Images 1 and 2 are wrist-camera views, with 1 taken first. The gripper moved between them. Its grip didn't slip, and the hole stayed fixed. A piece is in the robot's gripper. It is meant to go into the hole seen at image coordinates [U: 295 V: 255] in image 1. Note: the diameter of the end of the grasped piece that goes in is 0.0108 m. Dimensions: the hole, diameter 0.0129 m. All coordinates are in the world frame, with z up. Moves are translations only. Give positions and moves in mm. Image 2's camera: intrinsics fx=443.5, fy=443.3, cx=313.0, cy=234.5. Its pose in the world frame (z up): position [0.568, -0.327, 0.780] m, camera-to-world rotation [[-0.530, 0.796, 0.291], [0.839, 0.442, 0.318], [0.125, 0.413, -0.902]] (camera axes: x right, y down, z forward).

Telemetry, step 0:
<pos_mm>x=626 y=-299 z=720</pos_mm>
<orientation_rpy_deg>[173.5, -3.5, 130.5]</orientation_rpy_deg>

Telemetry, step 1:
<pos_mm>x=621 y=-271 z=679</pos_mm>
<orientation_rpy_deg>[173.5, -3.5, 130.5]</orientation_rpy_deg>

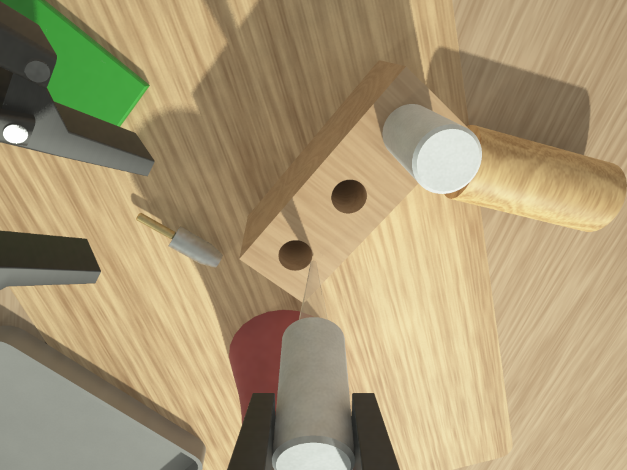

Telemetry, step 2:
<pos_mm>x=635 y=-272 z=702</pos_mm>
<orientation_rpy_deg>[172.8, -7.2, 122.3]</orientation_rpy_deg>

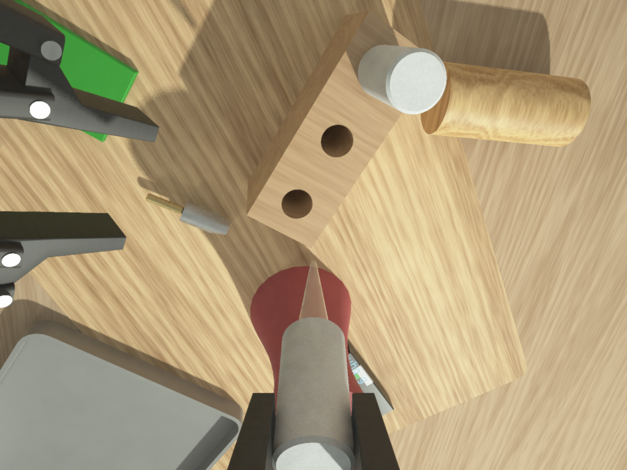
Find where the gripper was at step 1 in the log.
x=621 y=-271 z=679

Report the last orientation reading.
[172.8, -7.2, 122.3]

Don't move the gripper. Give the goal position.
x=635 y=-272 z=702
